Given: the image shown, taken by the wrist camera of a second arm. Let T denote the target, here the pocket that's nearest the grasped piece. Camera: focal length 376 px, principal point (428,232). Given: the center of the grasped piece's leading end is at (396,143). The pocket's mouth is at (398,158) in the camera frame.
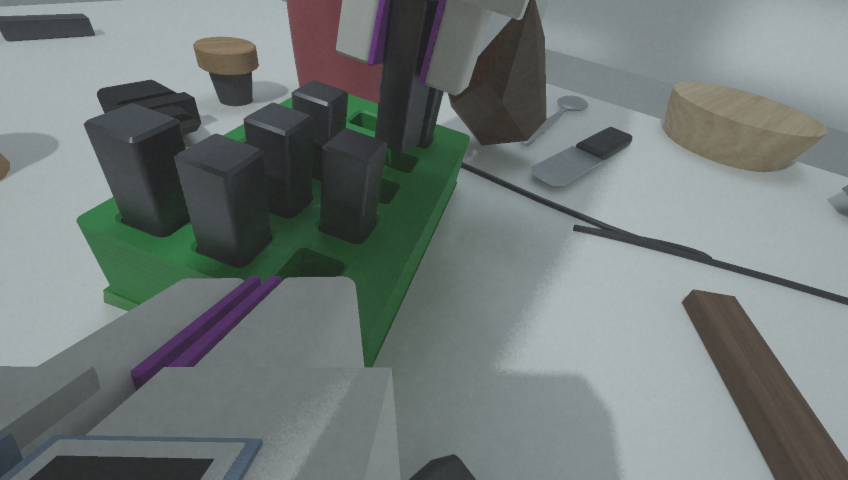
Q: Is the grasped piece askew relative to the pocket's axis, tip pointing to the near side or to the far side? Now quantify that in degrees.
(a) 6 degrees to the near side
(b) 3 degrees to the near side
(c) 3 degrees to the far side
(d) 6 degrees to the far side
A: b
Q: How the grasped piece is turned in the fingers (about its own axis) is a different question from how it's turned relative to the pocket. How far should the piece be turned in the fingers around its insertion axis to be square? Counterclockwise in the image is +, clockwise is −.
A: 14°
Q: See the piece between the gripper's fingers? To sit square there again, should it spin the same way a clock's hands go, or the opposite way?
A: It should spin the opposite way to a clock's hands, by 14°.
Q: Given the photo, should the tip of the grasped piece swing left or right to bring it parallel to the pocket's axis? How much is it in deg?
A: left, 1 degree
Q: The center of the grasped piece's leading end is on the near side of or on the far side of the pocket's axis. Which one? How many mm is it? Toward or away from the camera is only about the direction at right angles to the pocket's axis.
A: far side, 0.4 mm
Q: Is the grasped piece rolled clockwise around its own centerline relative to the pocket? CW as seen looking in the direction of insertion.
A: yes
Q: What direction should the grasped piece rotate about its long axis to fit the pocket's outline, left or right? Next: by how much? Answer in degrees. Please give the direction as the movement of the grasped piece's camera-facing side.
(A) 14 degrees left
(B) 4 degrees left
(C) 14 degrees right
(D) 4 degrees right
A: C
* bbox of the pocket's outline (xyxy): [374, 145, 420, 172]
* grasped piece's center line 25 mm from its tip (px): (405,87)
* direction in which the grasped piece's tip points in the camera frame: [-0.19, 0.77, 0.61]
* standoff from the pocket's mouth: 6.8 mm
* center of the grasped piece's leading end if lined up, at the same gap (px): (400,145)
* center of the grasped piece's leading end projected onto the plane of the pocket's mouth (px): (394,157)
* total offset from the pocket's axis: 1.9 mm
